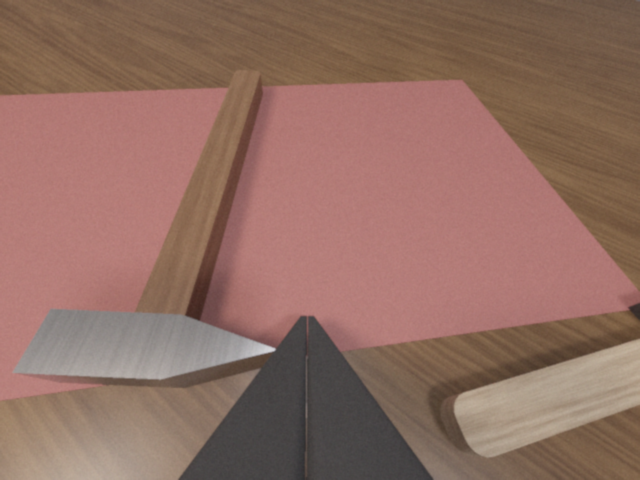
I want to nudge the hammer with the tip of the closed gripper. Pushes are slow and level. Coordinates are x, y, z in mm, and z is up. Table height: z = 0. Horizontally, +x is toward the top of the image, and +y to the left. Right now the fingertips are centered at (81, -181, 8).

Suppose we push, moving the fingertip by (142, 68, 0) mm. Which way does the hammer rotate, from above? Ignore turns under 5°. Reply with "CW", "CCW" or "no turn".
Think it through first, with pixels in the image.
The push goes from (307, 328) to (211, 115).
In the image, it goes mostly up.
The center of mass is at (161, 313).
The push's line passes right of the center of mass.
Pushing up, right of the center of mass, turns it counterclockwise.
Answer: CCW

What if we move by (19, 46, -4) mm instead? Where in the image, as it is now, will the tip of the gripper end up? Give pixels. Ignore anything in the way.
(204, 285)
